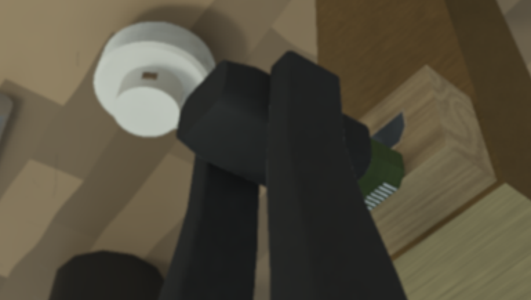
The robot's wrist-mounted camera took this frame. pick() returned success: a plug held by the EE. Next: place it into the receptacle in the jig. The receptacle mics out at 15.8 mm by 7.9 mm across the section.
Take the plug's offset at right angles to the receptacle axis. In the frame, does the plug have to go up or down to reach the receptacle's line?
It has to go up in the frame.
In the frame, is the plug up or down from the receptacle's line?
It's down from the line in the frame.
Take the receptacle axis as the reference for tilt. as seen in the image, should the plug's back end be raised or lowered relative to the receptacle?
it should be raised.
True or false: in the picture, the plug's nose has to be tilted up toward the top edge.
False
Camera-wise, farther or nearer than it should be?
Nearer
